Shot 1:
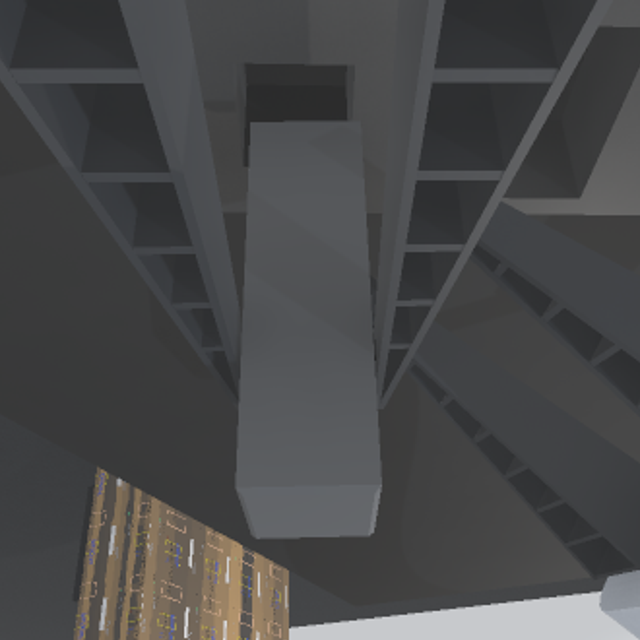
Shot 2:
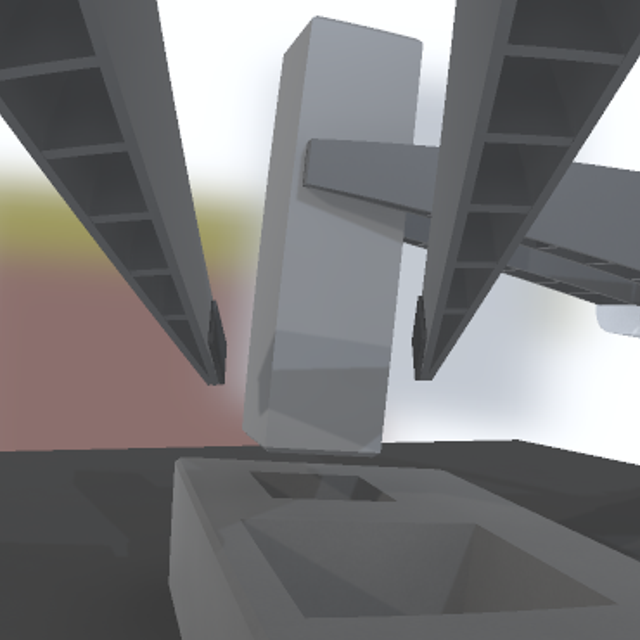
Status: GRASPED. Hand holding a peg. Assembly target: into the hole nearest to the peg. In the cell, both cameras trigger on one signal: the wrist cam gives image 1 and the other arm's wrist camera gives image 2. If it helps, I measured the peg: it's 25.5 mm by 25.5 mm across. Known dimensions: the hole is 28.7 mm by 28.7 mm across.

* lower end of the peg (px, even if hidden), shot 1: [307, 163]
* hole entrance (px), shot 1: [295, 119]
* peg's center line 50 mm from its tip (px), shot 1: [309, 327]
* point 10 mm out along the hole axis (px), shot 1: [294, 148]
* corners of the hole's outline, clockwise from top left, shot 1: [230, 63], [355, 65], [349, 167], [243, 166]
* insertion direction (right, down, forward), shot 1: [-0.03, -0.91, 0.42]
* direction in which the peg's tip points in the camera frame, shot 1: [-0.03, -0.91, 0.42]
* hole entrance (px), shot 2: [319, 485]
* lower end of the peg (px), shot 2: [307, 445]
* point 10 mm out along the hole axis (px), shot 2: [323, 443]
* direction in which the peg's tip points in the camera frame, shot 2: [-0.10, 0.99, 0.14]
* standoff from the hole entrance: 9.8 mm
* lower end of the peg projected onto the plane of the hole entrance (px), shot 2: [303, 488]
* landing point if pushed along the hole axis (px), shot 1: [307, 136]
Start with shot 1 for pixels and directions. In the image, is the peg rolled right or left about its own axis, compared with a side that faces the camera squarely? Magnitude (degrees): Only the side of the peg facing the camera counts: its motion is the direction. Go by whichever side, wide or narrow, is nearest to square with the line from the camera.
left, 1.5 degrees
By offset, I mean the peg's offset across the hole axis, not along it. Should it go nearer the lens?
Yes
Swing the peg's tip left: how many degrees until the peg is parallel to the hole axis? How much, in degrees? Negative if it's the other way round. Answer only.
0.0
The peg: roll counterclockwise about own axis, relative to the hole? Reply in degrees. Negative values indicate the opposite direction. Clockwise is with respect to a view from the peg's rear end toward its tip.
1.2
